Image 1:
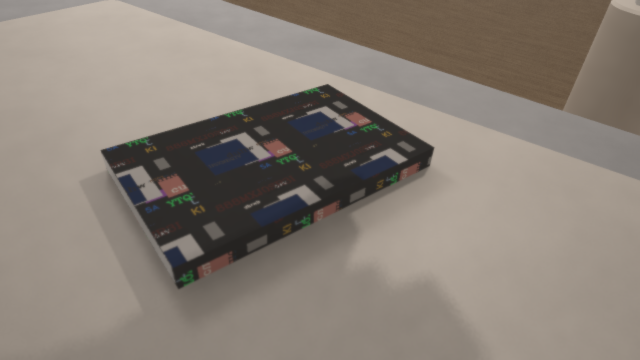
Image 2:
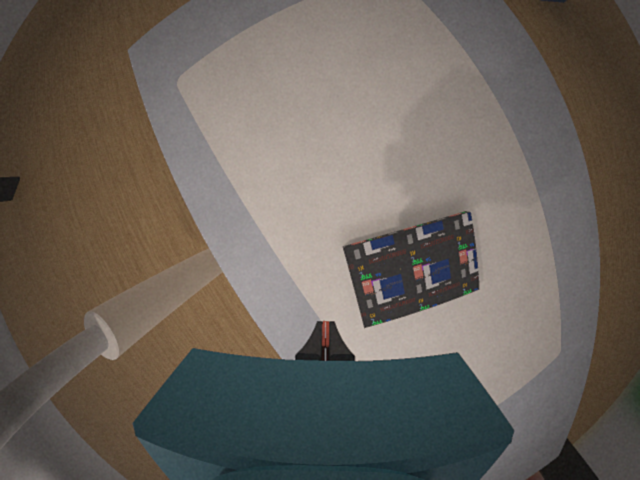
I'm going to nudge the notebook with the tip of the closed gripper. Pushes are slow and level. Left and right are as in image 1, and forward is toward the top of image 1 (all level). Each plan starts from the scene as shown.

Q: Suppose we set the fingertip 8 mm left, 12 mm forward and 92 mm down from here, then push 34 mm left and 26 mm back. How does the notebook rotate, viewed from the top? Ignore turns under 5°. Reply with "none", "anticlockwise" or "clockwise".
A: none

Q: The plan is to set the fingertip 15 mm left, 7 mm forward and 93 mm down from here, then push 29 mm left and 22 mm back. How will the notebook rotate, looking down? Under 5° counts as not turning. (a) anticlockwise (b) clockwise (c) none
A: c

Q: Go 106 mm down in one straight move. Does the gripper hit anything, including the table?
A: Yes.

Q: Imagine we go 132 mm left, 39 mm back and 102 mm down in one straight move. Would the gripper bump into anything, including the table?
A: Yes

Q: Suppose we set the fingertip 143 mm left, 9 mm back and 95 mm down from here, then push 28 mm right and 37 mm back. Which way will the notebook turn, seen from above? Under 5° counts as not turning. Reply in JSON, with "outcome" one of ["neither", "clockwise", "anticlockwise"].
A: {"outcome": "anticlockwise"}

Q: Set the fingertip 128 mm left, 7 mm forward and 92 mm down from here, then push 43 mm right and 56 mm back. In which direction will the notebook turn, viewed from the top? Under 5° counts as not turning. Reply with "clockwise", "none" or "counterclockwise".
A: none
